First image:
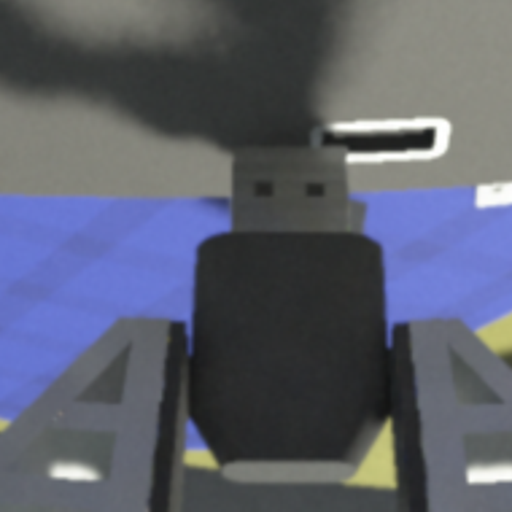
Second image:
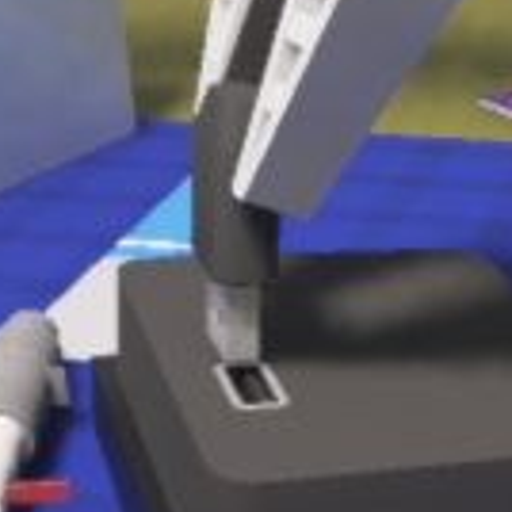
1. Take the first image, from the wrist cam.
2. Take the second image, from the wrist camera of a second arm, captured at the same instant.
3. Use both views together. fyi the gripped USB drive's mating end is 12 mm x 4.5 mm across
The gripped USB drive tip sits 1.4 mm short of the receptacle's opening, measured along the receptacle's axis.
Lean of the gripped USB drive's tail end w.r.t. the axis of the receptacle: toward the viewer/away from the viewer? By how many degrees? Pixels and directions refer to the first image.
0°
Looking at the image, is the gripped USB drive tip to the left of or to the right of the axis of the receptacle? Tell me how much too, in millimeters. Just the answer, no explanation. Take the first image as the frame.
9.7 mm left
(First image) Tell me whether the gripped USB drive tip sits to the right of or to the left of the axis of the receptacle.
Left
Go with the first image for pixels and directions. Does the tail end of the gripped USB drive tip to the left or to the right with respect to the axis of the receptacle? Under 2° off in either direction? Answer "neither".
Left
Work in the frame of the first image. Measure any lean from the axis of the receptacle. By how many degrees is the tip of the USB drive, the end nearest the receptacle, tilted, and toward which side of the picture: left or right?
2° to the right
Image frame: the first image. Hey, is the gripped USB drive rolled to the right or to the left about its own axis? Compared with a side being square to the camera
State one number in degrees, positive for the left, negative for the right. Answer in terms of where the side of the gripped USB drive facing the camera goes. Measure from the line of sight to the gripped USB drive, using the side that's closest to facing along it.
0
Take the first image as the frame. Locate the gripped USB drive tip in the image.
[290, 156]
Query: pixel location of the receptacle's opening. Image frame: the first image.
[379, 141]
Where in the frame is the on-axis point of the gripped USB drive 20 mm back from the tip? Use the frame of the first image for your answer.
[289, 322]
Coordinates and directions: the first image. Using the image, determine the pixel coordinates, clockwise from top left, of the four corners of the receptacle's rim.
[321, 130], [439, 124], [434, 150], [320, 156]
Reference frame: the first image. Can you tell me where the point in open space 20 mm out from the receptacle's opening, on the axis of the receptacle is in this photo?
[396, 303]
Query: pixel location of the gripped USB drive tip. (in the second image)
[232, 347]
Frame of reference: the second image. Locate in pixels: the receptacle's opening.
[250, 384]
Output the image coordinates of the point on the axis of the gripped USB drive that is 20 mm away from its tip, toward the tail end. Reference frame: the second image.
[235, 209]
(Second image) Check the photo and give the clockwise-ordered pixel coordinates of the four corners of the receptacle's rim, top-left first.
[222, 367], [258, 365], [280, 402], [242, 405]
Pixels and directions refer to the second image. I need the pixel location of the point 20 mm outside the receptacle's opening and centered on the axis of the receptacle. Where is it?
[255, 244]
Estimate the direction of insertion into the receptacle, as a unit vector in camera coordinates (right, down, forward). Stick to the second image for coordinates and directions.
[-0.12, 0.92, 0.39]
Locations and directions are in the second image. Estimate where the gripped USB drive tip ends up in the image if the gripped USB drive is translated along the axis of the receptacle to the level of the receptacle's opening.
[232, 357]
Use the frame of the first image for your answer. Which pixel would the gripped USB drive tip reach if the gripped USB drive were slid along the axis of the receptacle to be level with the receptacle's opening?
[289, 146]
